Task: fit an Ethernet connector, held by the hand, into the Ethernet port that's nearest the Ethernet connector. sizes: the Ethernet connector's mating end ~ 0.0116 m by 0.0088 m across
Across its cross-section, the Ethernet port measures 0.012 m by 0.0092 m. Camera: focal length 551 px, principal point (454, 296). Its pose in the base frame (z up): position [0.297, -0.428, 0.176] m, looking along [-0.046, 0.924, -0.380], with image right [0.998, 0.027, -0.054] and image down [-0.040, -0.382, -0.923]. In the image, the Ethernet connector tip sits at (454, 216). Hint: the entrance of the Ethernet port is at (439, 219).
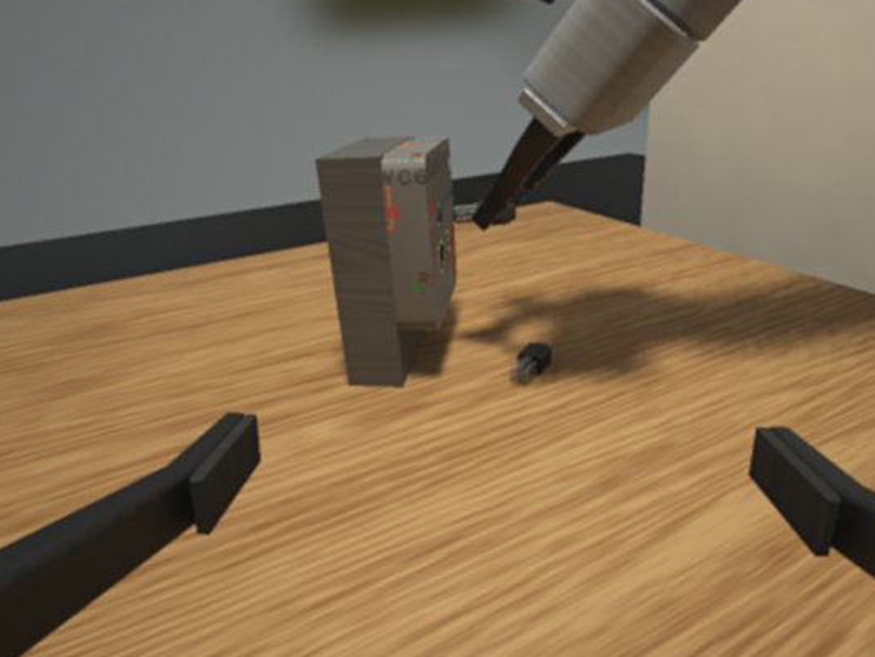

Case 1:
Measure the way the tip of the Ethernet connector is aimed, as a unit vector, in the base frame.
[-0.96, -0.26, 0.01]
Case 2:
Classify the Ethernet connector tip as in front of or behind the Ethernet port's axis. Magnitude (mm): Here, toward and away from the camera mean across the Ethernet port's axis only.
Hard to tell from this view: probably between 3.0 mm in front and 20.0 mm behind. A closer look or another angle would help.
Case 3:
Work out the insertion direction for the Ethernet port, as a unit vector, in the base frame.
[-0.99, 0.11, 0.00]
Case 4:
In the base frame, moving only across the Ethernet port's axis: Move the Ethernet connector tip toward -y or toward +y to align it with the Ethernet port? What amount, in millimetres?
Can't tell exactly from this view: probably between 7.0 mm -y and 7.0 mm +y. A closer look or another angle would help.
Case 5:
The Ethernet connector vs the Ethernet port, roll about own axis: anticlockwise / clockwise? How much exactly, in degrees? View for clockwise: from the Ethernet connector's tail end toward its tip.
Unclear from this view: somewhere between 22° clockwise and 17° anticlockwise. A closer look or another angle would help.
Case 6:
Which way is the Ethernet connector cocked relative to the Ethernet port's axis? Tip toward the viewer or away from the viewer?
Toward
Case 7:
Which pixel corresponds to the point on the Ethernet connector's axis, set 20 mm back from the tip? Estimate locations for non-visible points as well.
(486, 213)
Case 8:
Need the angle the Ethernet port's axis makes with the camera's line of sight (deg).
80
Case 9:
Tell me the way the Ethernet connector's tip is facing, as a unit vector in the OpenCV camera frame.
[-0.97, 0.13, -0.20]
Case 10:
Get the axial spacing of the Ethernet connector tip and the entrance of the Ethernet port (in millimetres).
8.4
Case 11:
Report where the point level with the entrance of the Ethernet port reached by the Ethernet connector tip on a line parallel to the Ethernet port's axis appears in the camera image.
(440, 217)
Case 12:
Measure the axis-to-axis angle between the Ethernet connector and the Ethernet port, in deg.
22
